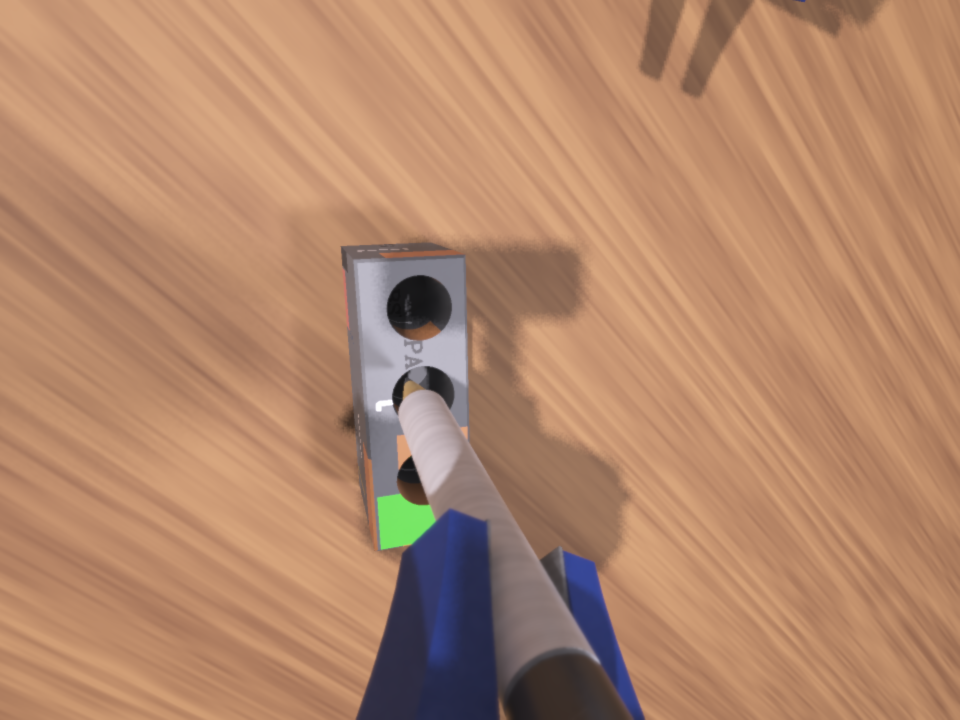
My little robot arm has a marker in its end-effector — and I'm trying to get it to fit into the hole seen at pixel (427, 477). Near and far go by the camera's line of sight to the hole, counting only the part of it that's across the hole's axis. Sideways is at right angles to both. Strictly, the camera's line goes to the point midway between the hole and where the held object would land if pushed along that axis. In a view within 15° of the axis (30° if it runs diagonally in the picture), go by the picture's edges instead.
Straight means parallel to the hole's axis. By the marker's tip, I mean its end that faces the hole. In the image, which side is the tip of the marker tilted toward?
Right
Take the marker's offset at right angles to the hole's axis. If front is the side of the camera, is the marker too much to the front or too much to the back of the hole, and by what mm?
Too much to the front, 37.4 mm.
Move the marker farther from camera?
Yes
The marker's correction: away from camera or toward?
Away from the camera.
